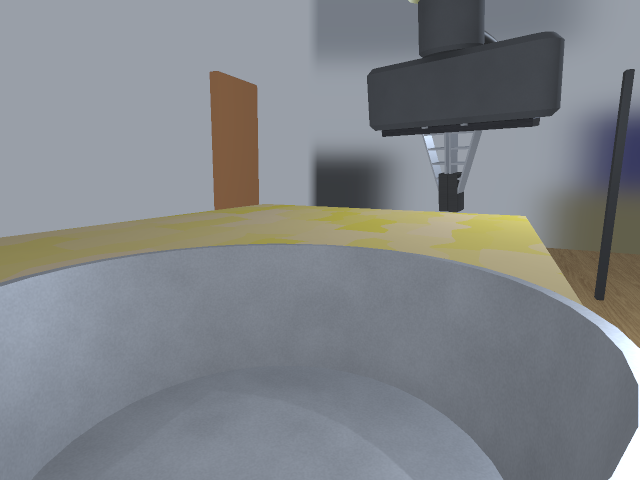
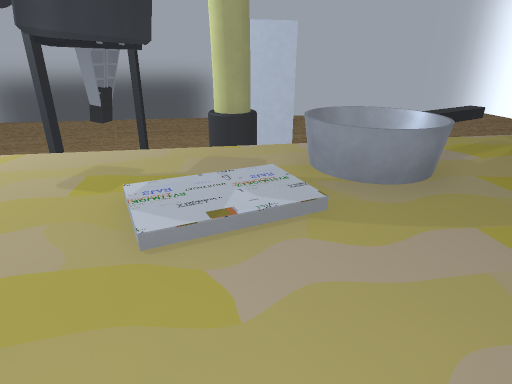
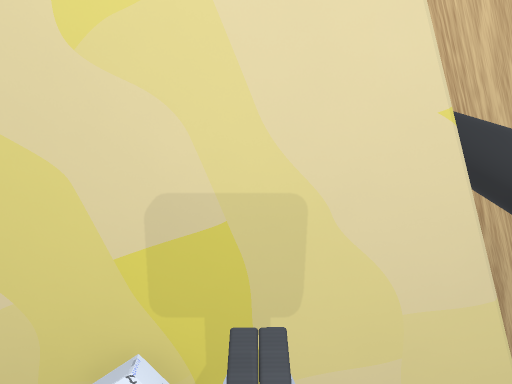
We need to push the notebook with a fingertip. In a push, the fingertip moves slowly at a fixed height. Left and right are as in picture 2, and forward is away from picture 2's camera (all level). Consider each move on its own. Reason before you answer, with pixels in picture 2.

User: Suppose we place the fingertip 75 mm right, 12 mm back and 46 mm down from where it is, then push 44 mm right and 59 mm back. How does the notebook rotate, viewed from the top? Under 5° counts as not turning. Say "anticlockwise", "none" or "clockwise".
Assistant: Center of mass: (222, 197)
Path: (180, 170) to (218, 193)
The line of the push goes through the center of mass.
That leaves almost no lever to turn it.
Answer: none

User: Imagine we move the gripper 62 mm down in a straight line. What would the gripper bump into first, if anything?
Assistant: Path of the gripper's tip: (101, 120) to (111, 181)
Height above the table: 53 mm to -9 mm
After 53 mm, a finger hits the table at (115, 174).
Answer: The table

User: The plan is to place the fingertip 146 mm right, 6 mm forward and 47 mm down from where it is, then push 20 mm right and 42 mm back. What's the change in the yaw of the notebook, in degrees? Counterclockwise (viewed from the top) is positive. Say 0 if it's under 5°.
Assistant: Center of mass: (222, 197)
Path: (252, 166) to (273, 180)
Looking along the push, its line passes 56 mm left of the center of mass.
Pushing on the left turns it clockwise.
Answer: -20
